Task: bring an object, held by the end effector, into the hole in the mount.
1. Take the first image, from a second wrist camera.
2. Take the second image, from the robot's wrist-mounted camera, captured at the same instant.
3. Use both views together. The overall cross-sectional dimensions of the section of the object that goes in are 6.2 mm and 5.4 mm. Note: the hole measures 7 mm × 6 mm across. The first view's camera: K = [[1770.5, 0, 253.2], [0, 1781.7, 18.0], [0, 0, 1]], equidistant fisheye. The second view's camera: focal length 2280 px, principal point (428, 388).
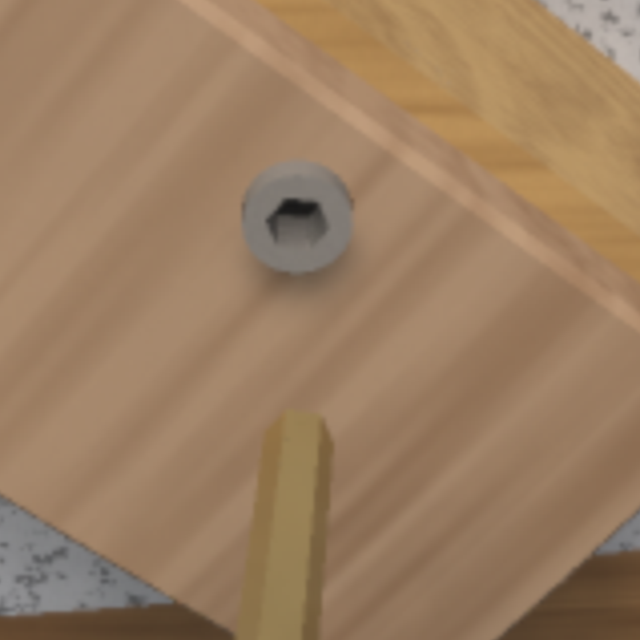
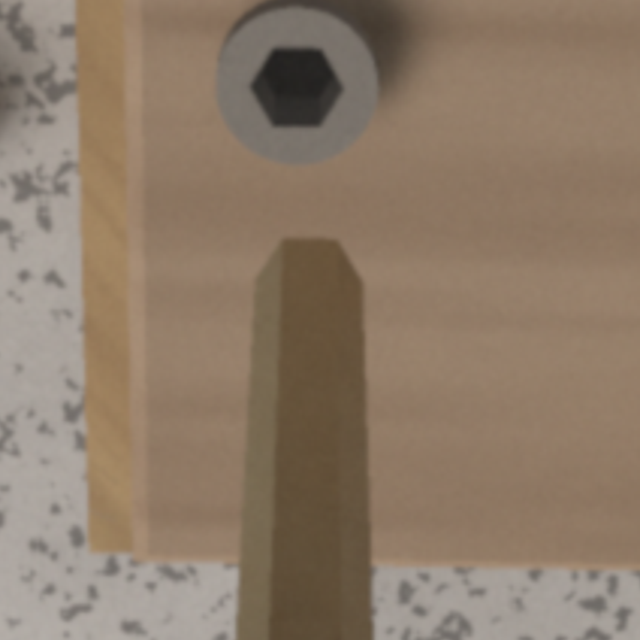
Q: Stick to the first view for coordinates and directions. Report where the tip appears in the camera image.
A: (299, 434)
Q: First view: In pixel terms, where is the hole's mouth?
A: (297, 224)
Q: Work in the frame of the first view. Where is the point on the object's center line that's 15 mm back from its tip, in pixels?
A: (288, 532)
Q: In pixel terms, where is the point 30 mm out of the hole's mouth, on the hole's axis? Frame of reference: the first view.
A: (304, 382)
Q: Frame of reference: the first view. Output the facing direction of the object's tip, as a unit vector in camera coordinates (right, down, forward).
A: [0.08, -0.32, 0.94]
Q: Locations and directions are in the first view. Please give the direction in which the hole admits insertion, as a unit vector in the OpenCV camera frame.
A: [0.00, -0.38, 0.93]
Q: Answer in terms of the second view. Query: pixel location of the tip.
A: (309, 277)
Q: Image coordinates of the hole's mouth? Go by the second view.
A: (296, 87)
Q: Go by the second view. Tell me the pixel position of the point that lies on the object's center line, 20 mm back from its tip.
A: (306, 462)
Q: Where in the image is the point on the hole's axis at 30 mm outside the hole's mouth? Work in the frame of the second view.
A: (289, 237)
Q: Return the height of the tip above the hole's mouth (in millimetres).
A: 36.8
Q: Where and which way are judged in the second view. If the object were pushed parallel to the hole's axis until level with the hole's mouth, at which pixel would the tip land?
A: (314, 85)
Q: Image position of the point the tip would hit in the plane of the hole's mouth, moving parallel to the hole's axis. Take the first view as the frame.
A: (291, 233)
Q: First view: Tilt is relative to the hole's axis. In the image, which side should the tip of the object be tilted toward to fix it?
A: Left
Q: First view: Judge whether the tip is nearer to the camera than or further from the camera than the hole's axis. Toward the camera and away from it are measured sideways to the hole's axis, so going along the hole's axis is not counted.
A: further
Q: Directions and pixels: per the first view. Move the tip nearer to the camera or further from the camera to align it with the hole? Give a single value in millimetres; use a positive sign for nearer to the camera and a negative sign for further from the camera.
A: 1.1
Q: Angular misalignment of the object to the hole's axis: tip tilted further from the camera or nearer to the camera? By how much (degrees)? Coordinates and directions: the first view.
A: 3° further
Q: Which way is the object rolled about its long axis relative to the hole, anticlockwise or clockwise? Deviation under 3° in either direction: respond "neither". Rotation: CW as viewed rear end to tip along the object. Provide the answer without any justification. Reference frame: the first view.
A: neither
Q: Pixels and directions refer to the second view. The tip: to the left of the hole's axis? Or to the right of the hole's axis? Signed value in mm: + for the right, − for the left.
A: 1.3
